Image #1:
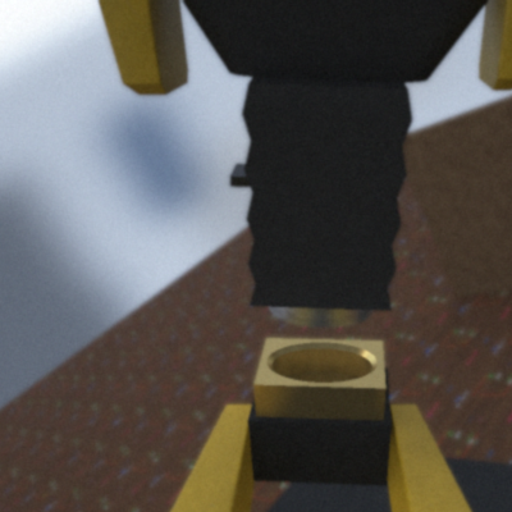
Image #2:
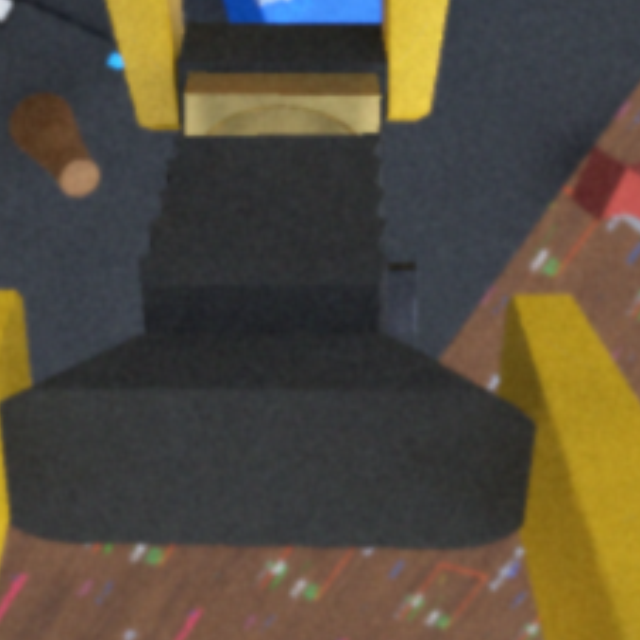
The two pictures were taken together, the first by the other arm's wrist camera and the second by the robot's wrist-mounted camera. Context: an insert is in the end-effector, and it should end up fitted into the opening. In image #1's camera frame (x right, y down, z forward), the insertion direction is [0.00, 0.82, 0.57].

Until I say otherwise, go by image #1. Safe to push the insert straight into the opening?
No. Twist the insert 2° clockwise, as seen from its rear end. Then slide it straight in.
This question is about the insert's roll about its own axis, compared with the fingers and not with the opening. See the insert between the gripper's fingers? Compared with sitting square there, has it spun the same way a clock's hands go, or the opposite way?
It has spun the opposite way to a clock's hands, by 2°.
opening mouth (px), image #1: (322, 361)
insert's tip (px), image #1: (320, 311)
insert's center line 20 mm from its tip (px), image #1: (324, 210)
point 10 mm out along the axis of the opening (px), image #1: (321, 318)
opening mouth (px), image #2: (281, 159)
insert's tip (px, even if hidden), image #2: (282, 196)
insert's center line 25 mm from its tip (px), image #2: (272, 295)
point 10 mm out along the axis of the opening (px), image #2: (280, 192)
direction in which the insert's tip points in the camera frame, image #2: [0.08, -0.49, 0.87]
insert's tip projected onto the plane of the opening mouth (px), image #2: (282, 158)
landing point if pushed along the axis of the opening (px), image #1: (321, 361)
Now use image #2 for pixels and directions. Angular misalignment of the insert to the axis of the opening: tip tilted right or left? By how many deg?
2° right
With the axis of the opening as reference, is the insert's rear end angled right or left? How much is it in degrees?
2° left
